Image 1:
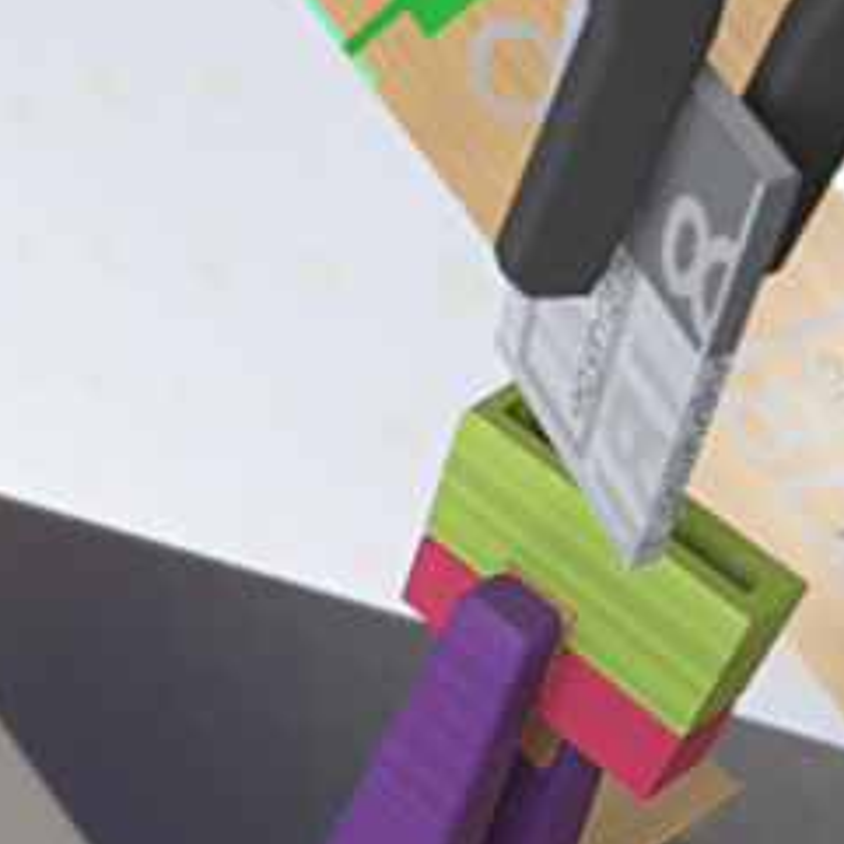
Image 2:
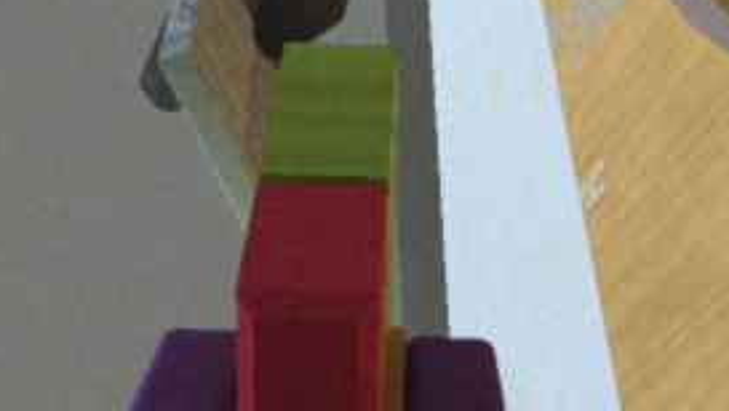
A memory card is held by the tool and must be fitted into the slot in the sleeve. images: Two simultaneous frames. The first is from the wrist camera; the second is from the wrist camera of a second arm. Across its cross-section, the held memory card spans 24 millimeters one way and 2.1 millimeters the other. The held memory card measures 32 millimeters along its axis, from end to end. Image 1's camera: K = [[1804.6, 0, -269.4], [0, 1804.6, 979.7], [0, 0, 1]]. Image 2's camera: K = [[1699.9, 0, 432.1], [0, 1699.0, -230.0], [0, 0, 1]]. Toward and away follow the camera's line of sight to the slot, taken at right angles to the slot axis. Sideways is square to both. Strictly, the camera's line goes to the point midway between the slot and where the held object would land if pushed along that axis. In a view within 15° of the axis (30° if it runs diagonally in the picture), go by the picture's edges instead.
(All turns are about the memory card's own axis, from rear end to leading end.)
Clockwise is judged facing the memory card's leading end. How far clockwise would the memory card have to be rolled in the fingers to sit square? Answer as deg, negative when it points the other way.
-11.1
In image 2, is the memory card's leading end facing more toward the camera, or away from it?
Toward
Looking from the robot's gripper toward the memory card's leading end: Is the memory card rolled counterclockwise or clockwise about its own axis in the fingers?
Counterclockwise
